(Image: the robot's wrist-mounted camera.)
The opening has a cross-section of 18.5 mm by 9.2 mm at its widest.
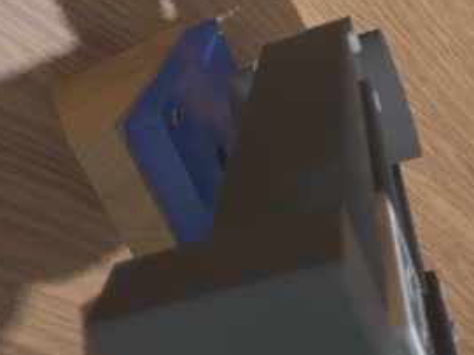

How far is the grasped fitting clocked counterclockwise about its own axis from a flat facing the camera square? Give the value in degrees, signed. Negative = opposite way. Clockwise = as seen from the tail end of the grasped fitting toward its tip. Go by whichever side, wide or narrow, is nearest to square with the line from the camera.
+34

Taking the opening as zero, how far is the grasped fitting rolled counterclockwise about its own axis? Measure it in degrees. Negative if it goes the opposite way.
+1

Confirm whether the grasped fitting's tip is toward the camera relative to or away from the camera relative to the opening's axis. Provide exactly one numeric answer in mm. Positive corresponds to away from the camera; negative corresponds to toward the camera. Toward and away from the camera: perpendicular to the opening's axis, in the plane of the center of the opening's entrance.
+3.4

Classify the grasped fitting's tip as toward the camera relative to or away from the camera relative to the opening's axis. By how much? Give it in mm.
Away, 3.4 mm

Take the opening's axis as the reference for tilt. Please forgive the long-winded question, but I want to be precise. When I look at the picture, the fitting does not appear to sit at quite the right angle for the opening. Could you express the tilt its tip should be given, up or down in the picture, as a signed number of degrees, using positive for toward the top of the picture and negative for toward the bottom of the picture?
-2°

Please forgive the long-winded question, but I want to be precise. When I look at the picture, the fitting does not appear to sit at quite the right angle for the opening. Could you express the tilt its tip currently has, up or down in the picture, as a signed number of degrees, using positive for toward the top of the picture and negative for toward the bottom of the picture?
+2°

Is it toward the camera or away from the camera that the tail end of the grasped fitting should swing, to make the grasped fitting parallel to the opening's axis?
Away

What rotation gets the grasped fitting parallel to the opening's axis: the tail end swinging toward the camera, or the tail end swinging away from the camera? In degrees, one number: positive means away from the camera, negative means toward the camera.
+6
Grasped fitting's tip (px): (232, 138)
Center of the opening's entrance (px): (228, 170)
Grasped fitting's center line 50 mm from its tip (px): (368, 101)
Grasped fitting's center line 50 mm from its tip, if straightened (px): (368, 95)
